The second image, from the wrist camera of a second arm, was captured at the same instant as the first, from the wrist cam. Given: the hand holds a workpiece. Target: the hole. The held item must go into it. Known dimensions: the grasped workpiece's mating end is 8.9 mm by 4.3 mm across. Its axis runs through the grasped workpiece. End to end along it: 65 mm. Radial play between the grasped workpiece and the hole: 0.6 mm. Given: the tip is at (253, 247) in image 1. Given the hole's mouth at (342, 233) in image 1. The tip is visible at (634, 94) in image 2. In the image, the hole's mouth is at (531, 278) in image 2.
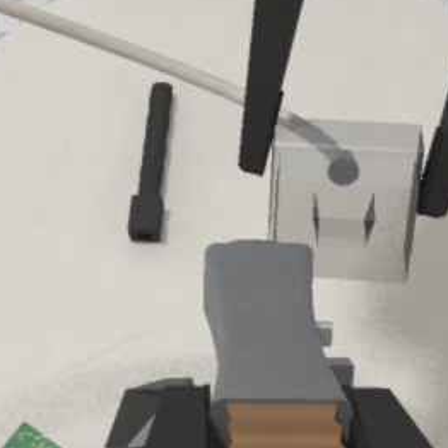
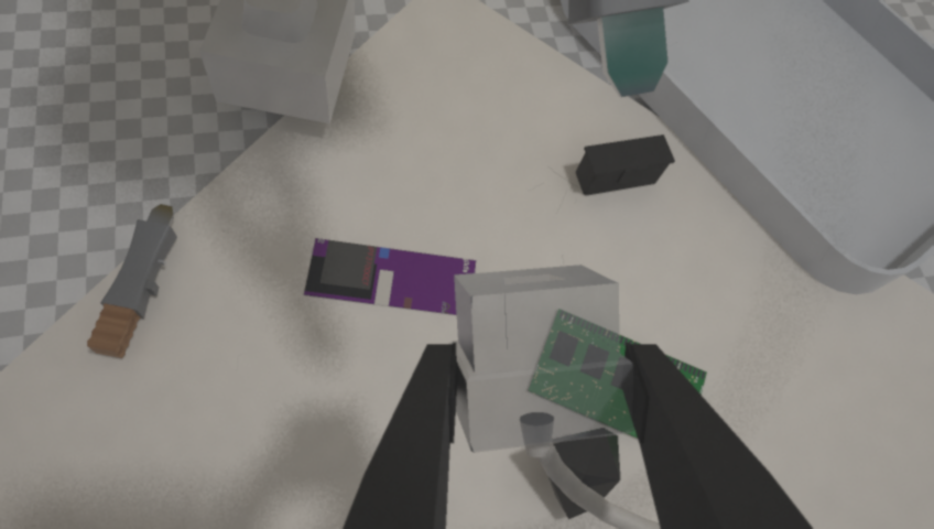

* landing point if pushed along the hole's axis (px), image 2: (637, 285)
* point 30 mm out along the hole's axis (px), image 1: (341, 333)
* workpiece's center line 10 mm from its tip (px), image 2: (627, 20)
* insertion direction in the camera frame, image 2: [0.05, 0.98, 0.17]
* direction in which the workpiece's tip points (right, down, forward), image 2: [0.16, 0.95, 0.27]
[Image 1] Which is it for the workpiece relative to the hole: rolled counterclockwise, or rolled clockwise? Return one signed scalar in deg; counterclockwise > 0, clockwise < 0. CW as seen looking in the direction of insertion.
0
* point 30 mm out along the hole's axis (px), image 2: (523, 88)
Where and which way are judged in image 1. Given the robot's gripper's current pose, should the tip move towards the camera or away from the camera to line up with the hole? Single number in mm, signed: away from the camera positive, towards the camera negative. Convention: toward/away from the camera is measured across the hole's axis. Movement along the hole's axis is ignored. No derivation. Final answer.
+11.7
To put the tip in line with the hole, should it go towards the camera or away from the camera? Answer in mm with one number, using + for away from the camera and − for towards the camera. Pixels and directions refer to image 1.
+11.7
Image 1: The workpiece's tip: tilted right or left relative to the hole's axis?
left
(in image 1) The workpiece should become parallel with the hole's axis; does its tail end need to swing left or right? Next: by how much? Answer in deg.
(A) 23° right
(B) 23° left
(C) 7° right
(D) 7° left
D
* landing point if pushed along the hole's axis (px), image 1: (266, 164)
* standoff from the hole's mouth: 27.7 mm
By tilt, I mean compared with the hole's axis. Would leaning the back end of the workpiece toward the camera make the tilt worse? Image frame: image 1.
Yes
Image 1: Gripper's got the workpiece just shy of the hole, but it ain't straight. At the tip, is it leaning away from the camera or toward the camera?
Away
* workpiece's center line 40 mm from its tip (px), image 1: (273, 404)
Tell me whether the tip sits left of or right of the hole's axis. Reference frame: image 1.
left
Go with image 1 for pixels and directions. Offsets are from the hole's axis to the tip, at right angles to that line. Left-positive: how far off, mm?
13.4 mm
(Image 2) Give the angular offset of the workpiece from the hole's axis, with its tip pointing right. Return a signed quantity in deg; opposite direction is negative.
+6
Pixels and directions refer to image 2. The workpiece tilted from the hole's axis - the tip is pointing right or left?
right
